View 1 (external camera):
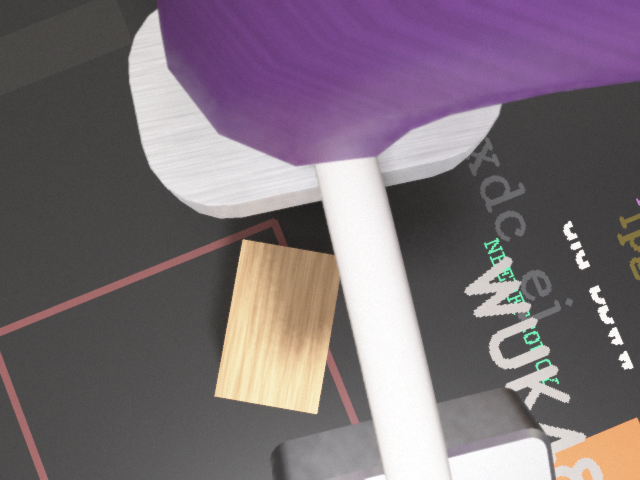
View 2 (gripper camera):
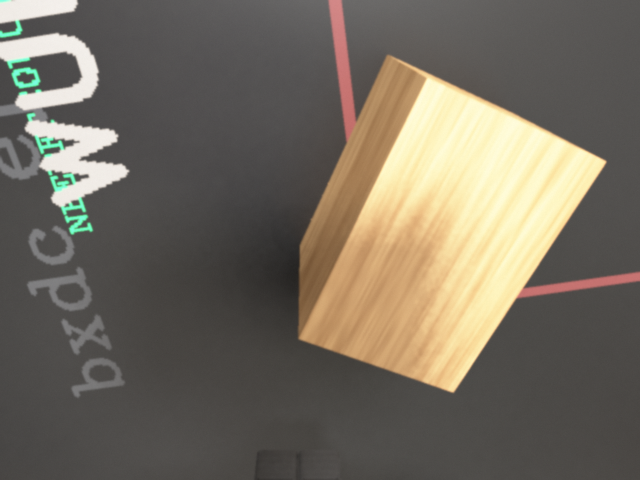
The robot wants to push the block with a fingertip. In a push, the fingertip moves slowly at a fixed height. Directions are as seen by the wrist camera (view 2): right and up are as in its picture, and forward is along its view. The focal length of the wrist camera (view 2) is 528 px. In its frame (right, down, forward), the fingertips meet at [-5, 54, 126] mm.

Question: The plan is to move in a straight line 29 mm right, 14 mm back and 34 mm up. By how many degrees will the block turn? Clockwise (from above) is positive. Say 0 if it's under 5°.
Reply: -20

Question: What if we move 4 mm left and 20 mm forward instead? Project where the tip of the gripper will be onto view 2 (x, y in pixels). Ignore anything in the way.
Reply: [287, 436]

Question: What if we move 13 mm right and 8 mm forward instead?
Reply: [348, 453]

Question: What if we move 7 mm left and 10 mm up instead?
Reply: [268, 423]

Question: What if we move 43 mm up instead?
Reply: [298, 284]
